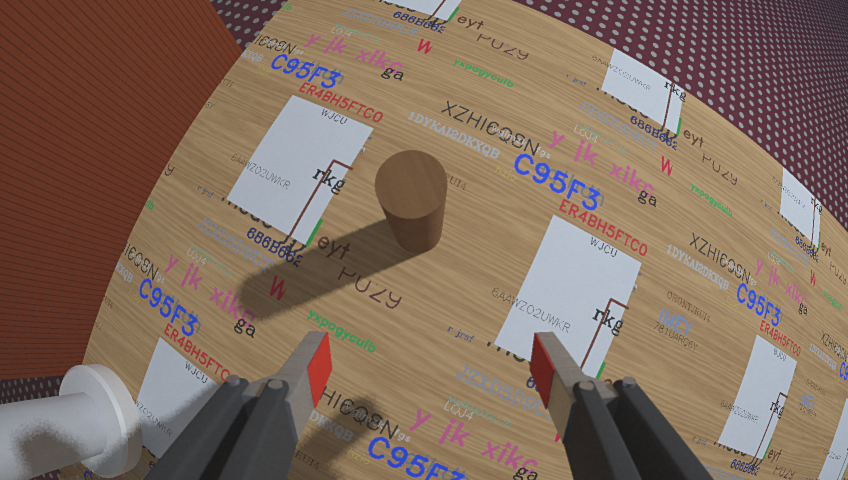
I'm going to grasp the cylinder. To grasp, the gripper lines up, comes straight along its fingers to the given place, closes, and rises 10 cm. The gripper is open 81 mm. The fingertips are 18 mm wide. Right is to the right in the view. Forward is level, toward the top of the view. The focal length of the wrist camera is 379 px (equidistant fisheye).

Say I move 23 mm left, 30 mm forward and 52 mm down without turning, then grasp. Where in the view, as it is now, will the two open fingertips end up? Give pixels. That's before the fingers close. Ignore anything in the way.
(315, 285) and (463, 287)

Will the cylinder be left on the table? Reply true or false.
true

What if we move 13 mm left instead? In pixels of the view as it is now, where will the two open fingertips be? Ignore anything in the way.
(300, 349) and (500, 353)

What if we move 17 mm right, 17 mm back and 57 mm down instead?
(388, 372) and (534, 370)

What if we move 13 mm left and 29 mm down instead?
(321, 344) and (490, 347)

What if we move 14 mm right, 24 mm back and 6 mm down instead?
(366, 405) and (558, 402)
